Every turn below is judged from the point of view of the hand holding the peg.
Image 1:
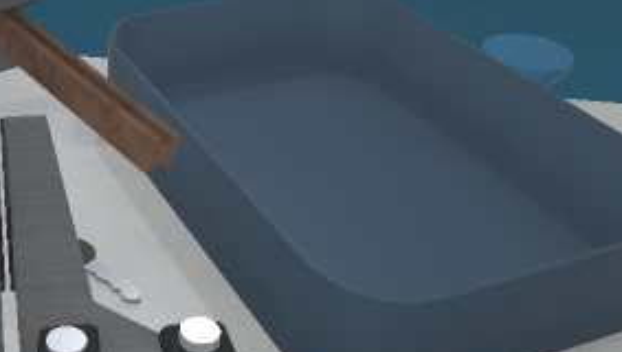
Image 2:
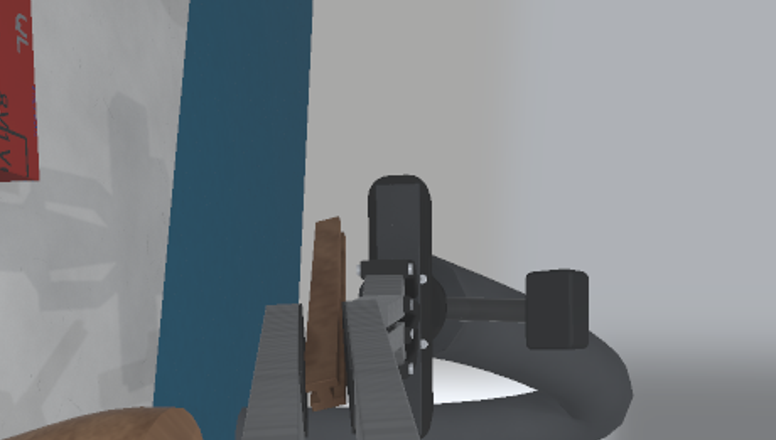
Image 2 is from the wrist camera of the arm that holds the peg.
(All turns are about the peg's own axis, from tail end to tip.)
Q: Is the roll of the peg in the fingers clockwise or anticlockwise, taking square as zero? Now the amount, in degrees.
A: Anticlockwise, 15°
